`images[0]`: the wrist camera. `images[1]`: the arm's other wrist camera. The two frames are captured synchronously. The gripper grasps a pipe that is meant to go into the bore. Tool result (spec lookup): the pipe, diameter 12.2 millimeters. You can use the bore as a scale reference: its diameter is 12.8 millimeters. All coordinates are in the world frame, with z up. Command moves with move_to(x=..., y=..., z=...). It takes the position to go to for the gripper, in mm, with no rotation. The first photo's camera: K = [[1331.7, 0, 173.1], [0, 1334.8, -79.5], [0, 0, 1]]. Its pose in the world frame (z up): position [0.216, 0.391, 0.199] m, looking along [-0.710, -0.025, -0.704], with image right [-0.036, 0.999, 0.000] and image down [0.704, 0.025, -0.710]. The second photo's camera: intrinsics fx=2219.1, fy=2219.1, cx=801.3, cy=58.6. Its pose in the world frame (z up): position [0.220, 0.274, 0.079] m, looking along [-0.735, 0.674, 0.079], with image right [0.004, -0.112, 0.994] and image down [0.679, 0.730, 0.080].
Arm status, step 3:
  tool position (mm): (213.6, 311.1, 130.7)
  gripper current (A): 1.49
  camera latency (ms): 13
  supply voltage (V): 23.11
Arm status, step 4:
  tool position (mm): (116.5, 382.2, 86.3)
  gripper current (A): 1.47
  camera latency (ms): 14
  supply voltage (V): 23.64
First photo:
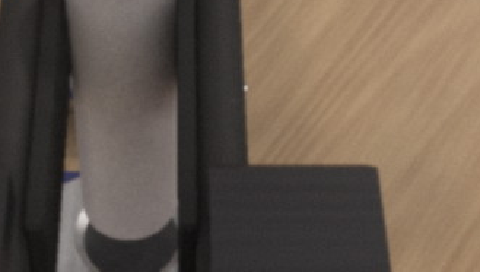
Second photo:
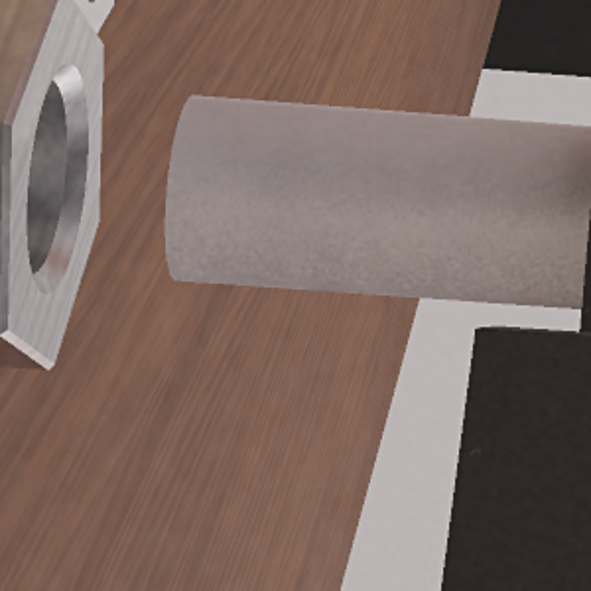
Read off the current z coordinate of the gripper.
86.3
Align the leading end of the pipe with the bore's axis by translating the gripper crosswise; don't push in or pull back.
move_to(x=116.5, y=382.2, z=86.3)
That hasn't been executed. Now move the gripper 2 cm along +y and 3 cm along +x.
move_to(x=146.5, y=402.2, z=86.3)
